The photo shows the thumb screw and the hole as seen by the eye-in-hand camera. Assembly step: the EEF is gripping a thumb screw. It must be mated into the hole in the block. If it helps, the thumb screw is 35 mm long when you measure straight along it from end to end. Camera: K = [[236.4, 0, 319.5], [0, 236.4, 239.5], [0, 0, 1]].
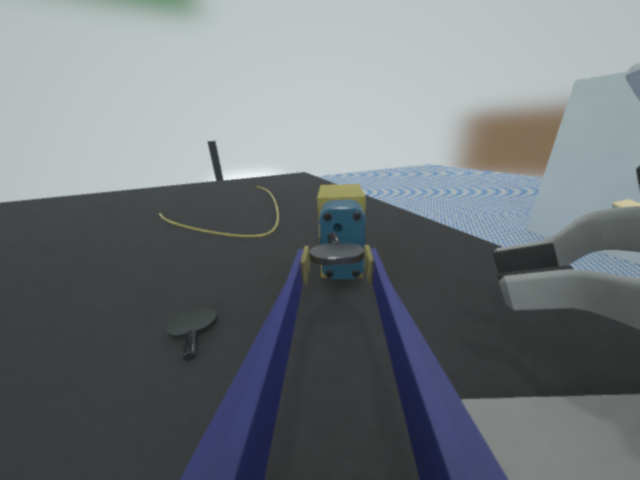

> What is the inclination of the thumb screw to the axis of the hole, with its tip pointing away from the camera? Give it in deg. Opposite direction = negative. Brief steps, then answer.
If it were straight, the thumb screw would be seen about 23° from end-on
It's seen about 18° from end-on
Its back end leans 23 - 18 = 5° toward the camera, so its tip points away from the camera
So: 5
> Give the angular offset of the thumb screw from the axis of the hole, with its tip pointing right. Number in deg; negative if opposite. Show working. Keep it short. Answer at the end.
Tip at (332, 236)
30 mm back along its center line: (337, 256)
If it were straight, that would be at (331, 261)
The difference has a component of 5.7 px right
At about 2.12 px/mm, that's 5.7 / 2.12 = 2.7 mm
Its back end leans asin(2.7 / 30) = 5° that way, so its tip points left
So: -5
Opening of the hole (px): (337, 227)
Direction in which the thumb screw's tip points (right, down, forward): [-0.03, -0.32, 0.95]
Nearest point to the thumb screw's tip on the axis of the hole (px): (338, 234)
